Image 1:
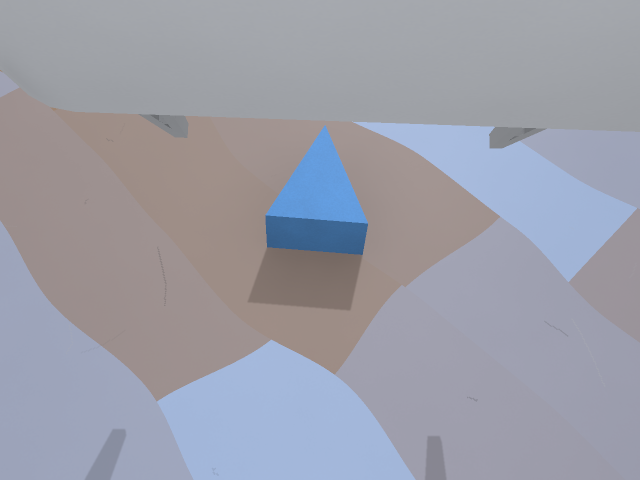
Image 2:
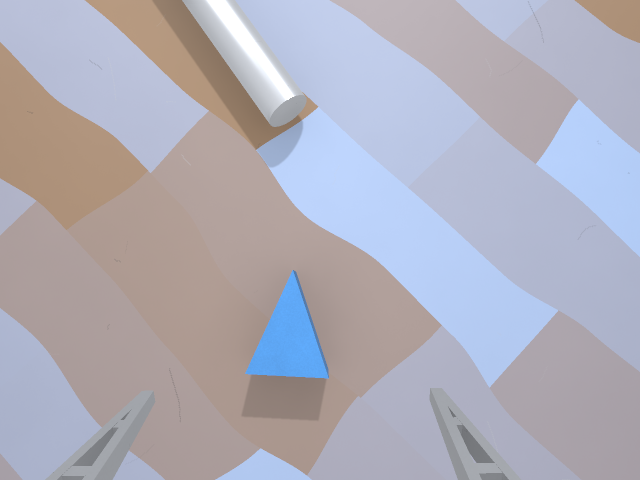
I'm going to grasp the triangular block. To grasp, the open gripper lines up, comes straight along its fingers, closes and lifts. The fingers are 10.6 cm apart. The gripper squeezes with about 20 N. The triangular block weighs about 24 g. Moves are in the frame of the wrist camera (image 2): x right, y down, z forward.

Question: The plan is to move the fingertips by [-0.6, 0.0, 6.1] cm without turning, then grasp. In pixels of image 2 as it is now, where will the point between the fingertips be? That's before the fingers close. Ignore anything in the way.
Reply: [289, 350]

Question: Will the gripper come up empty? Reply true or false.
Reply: false

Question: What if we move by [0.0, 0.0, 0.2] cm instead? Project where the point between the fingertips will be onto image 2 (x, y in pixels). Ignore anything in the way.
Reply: [292, 392]

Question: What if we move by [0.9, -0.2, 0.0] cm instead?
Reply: [314, 389]

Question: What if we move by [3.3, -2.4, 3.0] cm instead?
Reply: [366, 317]
